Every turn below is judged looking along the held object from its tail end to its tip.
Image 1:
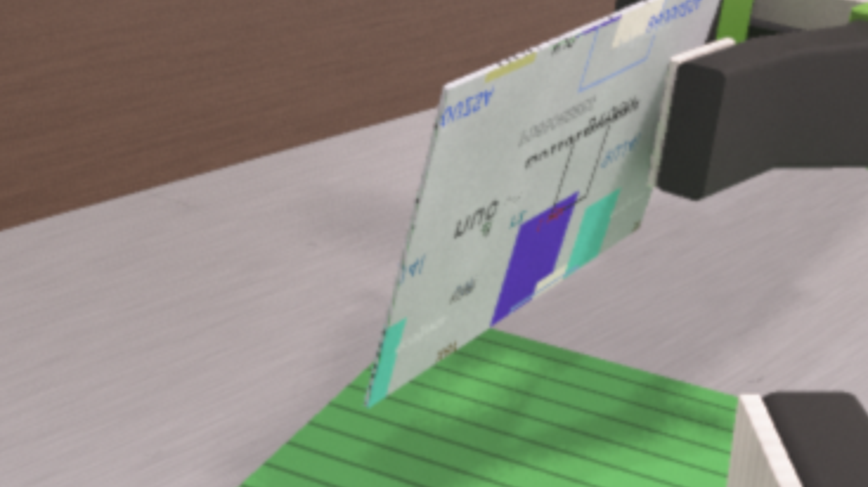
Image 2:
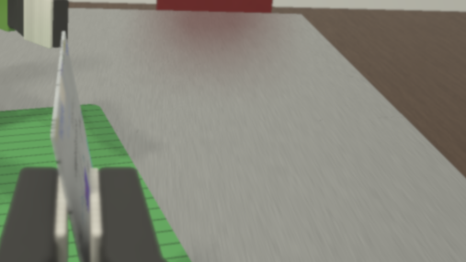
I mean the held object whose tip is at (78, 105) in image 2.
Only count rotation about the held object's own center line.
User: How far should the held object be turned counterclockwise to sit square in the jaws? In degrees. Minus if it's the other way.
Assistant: -10.9
